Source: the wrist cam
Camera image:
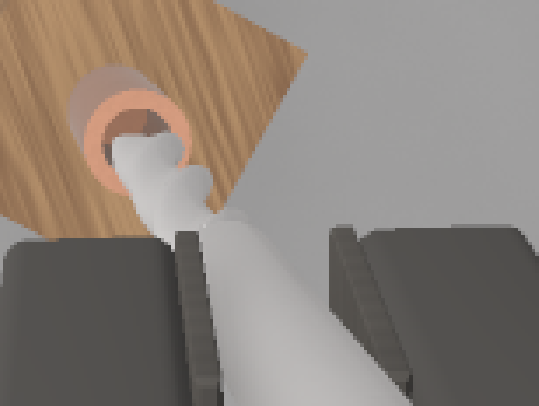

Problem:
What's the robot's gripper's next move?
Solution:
It's lined up and straight, so push it straight in.
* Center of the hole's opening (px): [138, 143]
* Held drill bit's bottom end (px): [146, 152]
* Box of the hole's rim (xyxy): [102, 107, 173, 178]
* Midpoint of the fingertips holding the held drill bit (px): [263, 320]
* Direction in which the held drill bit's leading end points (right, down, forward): [-0.07, -0.10, 0.99]
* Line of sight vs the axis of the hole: 11.4°
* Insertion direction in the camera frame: [-0.08, -0.10, 0.99]

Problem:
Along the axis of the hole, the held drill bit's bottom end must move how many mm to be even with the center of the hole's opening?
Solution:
Unclear when looking along the axis: about 0 to 15 mm. A side view would help.
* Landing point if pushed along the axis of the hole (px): [138, 142]
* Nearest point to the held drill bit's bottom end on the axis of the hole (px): [145, 153]
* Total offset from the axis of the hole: 0.2 mm
